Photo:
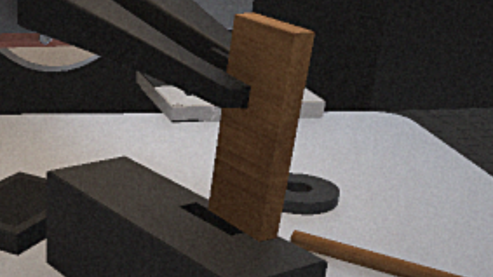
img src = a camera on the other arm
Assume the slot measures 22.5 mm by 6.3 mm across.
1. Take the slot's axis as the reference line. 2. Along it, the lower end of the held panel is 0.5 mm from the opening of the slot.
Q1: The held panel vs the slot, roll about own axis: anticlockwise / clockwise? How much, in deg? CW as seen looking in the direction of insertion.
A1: clockwise, 3°
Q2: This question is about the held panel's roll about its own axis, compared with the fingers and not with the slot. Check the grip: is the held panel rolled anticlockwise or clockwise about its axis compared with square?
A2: anticlockwise
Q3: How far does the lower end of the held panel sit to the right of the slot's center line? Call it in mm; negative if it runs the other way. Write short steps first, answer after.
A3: Lower end at (241, 223), slot at (212, 218)
Gap along the axis ≈ 0.5 mm
Pushed straight in, it lands at (241, 225)
Its miss has a component of 28.8 px to the right
Scale that way ≈ 3.8 px/mm
Offset = 28.8 / 3.8 = 7.6 mm
Answer: 7.6
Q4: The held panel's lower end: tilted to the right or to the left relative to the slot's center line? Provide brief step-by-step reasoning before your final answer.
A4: Lower end at (241, 223)
50 mm back along its center line: (272, 30)
If it were straight, that would be at (264, 30)
The difference has a component of 8.0 px to the right
At about 4.3 px/mm, that's 8.0 / 4.3 = 1.9 mm
Its tail end leans asin(1.9 / 50) = 2° that way, so its lower end points to the left
Answer: left
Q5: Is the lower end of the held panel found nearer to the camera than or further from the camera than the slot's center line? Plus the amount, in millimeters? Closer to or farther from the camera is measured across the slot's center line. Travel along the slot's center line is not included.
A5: nearer, 3.1 mm
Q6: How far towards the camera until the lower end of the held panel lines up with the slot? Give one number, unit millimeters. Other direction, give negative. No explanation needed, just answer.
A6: -3.1
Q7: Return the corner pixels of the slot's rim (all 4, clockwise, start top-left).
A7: (178, 206), (196, 202), (249, 230), (231, 235)
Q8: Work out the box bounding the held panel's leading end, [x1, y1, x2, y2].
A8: [207, 206, 277, 242]
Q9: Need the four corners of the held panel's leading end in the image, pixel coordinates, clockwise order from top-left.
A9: (207, 209), (225, 206), (277, 238), (258, 242)
